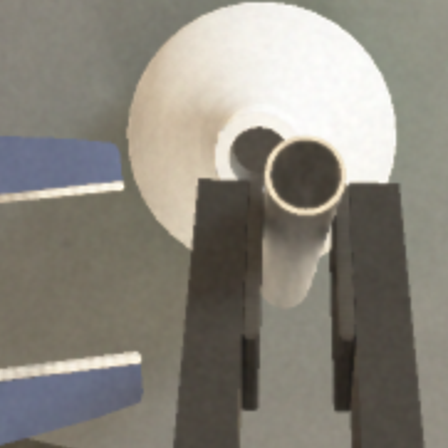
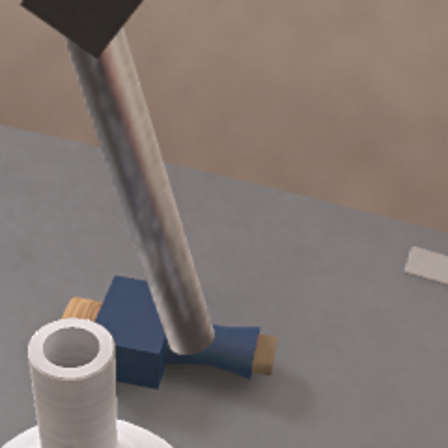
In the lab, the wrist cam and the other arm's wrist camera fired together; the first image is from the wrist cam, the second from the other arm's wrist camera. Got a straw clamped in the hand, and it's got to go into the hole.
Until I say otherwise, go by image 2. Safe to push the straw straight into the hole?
No. Swing the straw's tail end 16° right and 4° to the near side, pivoting on its leading end. Shift the straw 24 mm left. Then slide it straight in.
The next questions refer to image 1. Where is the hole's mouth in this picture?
(259, 157)
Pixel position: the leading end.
(284, 283)
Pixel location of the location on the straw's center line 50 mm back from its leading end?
(292, 241)
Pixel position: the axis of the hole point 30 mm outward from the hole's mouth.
(257, 171)
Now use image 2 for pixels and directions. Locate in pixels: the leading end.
(191, 338)
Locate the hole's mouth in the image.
(71, 347)
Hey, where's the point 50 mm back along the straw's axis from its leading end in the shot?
(118, 110)
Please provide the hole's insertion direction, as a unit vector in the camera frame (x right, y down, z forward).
[-0.06, 0.76, 0.65]
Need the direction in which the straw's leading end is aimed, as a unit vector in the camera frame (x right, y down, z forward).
[0.23, 0.77, 0.59]
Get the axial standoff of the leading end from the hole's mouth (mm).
2 mm
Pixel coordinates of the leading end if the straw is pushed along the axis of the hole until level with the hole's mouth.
(191, 344)
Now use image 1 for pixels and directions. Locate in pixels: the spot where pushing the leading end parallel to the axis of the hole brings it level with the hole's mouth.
(284, 281)
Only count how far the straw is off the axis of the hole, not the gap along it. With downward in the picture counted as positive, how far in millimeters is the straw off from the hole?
+23 mm
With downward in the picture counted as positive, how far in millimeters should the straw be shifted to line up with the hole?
-23 mm
